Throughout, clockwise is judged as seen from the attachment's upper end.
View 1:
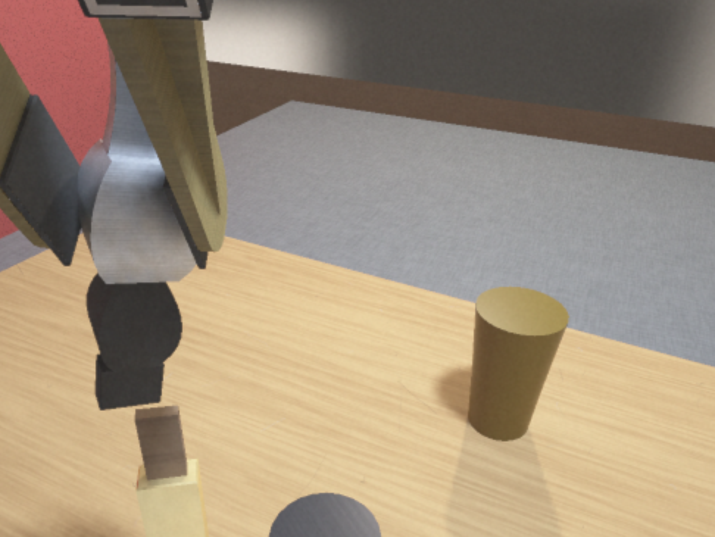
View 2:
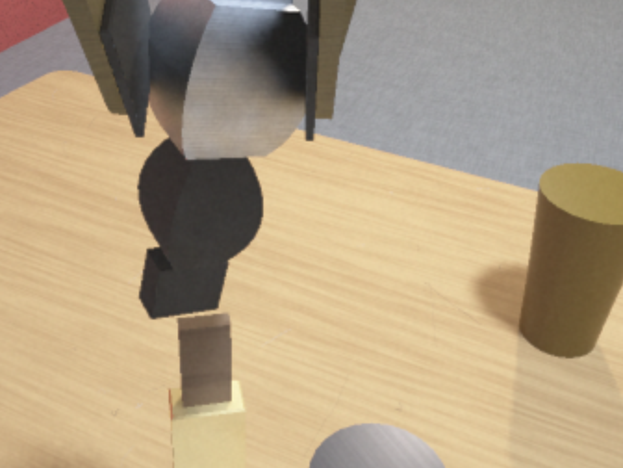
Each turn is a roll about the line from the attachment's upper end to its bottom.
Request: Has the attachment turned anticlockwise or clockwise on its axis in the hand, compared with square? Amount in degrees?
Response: 30° anticlockwise
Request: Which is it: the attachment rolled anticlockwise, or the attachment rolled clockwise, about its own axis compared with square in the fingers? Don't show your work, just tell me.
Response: anticlockwise
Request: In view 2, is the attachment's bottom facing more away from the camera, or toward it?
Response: away
